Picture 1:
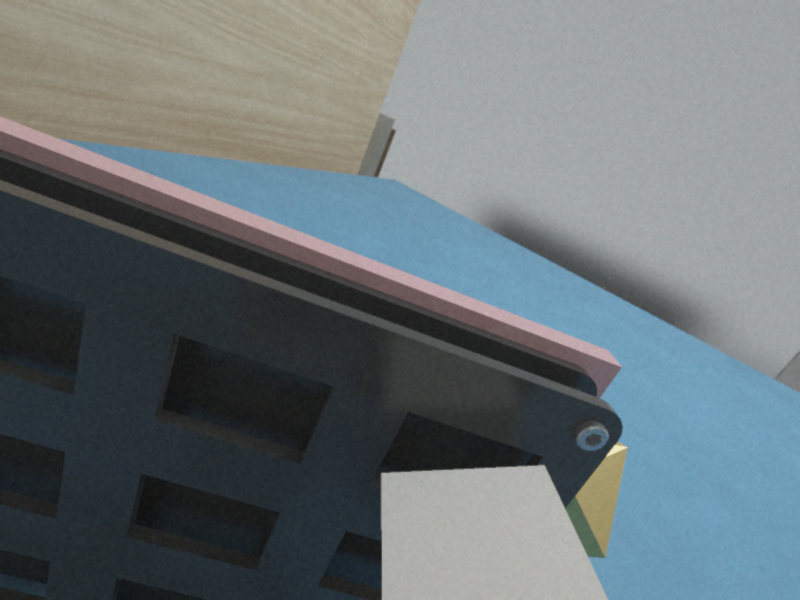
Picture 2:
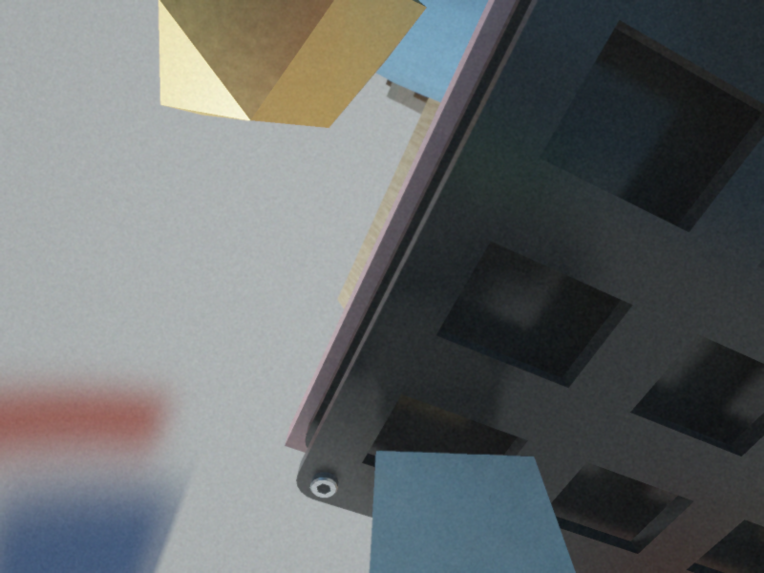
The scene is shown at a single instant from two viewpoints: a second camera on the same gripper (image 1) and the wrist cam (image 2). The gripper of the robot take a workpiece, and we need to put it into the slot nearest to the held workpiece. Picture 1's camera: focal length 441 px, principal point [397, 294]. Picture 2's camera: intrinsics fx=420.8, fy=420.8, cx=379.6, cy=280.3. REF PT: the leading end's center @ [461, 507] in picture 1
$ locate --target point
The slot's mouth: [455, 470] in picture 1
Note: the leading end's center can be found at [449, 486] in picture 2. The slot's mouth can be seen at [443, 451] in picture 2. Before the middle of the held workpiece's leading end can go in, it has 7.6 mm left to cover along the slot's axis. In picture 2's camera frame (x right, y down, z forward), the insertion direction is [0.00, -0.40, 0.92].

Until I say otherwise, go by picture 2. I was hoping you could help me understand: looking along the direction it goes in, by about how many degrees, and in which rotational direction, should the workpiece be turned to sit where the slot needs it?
24° clockwise
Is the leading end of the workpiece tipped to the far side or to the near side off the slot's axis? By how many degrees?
near side, 2°
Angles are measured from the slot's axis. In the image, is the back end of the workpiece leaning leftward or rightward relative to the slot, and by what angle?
Leftward, 3°
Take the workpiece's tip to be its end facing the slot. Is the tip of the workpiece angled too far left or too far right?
Too far right
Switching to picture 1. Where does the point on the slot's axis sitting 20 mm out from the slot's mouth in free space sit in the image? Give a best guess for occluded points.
[472, 583]
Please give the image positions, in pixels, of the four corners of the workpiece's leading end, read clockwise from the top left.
[386, 473], [537, 465], [529, 538], [389, 545]
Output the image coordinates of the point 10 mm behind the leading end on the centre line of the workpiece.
[473, 564]
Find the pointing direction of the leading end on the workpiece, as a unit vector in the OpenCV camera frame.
[-0.04, -0.37, 0.93]
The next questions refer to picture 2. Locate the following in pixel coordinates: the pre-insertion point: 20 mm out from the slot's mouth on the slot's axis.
[463, 559]
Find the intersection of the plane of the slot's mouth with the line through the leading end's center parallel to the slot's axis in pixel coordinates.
[443, 451]
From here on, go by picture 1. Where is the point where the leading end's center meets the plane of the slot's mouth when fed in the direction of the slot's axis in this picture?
[455, 470]
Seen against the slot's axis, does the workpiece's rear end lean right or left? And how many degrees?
right, 2°
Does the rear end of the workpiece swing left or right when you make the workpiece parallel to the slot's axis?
left
